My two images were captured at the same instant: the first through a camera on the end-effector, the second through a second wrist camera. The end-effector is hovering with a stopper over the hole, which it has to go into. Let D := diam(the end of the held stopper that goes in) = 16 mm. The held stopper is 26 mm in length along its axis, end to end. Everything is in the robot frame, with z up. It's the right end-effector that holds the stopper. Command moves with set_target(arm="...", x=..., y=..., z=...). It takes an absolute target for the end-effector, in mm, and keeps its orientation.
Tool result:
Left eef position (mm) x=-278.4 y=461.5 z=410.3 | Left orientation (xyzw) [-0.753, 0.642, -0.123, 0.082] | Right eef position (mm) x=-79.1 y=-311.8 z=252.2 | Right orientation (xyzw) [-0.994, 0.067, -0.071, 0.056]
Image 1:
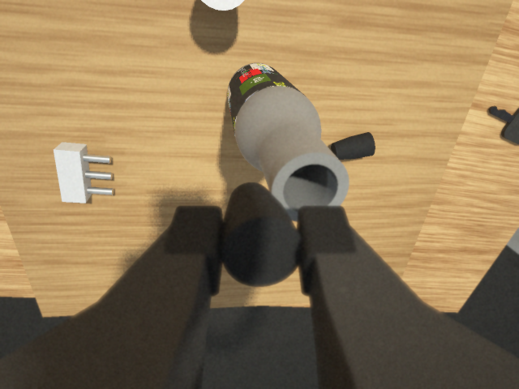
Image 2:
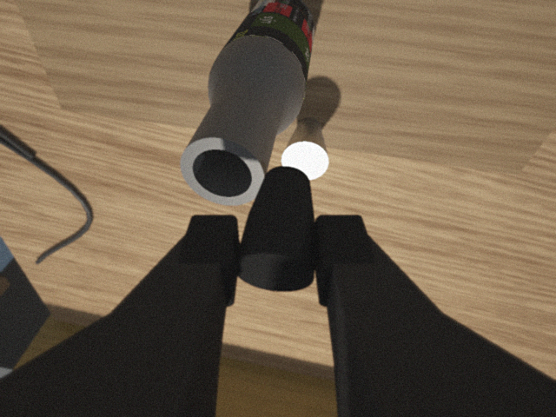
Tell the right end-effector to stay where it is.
set_target(arm="right", x=-79.1, y=-311.8, z=252.2)
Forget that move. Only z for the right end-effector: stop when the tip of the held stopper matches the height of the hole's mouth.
set_target(arm="right", x=-79.1, y=-311.8, z=249.8)
